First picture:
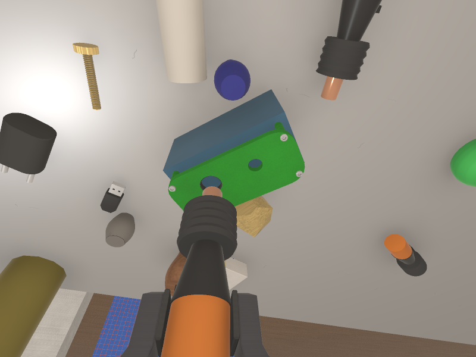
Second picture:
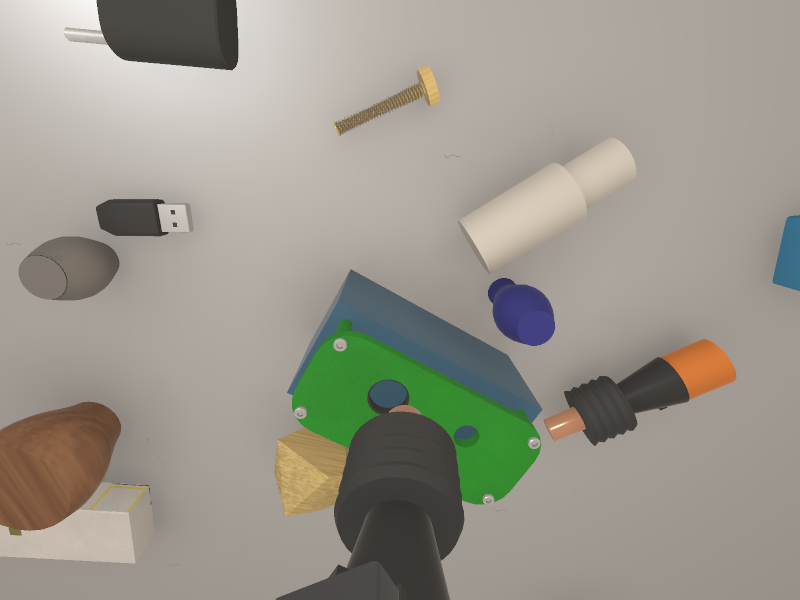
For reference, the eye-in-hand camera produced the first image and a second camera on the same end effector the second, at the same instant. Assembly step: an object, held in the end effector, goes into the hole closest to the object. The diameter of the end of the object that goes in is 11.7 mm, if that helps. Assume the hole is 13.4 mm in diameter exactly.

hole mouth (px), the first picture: [211, 184]
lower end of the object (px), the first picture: [212, 193]
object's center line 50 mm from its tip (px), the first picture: [204, 272]
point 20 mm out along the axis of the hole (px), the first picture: [209, 205]
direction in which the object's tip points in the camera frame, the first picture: [-0.01, -0.64, 0.77]
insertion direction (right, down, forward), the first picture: [-0.05, -0.59, 0.80]
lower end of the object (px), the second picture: [404, 420]
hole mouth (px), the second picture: [388, 398]
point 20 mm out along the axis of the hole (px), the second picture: [388, 435]
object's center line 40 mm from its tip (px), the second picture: [397, 534]
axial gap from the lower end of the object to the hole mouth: 15 mm
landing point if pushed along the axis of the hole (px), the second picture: [403, 394]
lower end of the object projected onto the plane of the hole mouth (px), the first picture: [213, 178]
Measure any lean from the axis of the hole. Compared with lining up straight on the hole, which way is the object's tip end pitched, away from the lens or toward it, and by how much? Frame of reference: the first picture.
Toward the lens, 3.8°
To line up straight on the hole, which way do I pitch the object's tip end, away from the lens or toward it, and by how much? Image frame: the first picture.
Away from the lens, 3.8°
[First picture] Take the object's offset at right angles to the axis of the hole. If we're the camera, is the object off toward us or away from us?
toward us
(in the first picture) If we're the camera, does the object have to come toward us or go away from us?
away from us
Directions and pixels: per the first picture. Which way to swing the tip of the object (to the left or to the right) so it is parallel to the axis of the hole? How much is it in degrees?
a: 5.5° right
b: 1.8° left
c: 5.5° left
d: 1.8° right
b
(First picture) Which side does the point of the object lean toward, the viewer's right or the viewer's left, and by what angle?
The viewer's right, 1.8°
